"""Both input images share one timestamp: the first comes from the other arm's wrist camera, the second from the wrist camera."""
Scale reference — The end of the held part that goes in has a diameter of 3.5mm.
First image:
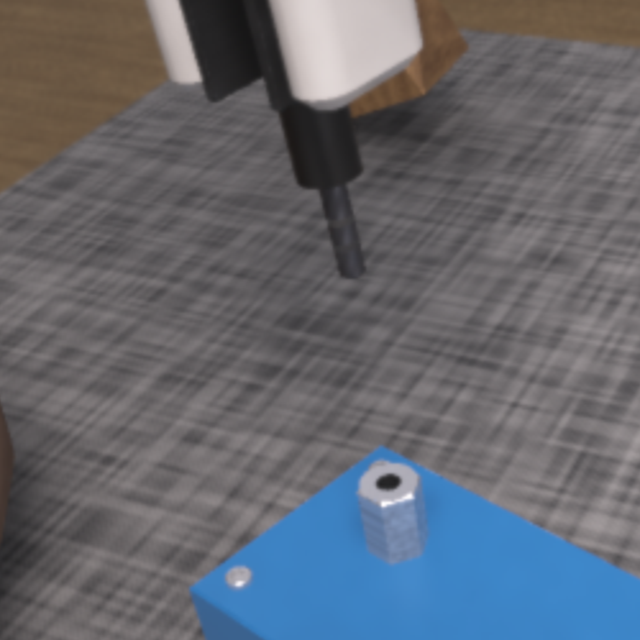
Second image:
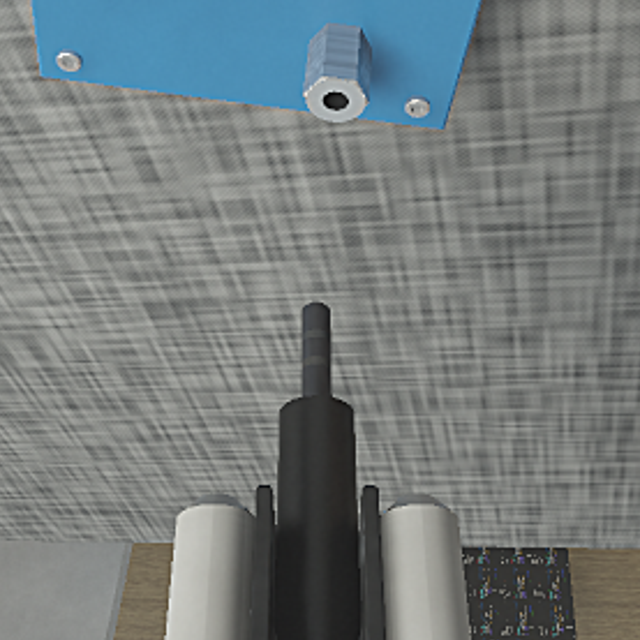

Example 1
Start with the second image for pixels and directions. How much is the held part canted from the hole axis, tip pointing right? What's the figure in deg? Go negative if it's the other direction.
-5
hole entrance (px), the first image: [388, 482]
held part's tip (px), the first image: [353, 274]
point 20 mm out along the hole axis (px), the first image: [370, 373]
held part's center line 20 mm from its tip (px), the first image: [318, 127]
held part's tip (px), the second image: [316, 307]
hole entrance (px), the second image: [335, 101]
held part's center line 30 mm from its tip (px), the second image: [317, 563]
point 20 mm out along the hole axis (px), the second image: [326, 207]
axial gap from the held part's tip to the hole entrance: 35.7 mm
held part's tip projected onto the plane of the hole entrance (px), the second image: [335, 100]
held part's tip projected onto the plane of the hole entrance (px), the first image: [388, 483]
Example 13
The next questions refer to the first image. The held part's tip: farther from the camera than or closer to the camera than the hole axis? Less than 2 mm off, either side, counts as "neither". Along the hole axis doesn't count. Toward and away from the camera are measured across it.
neither
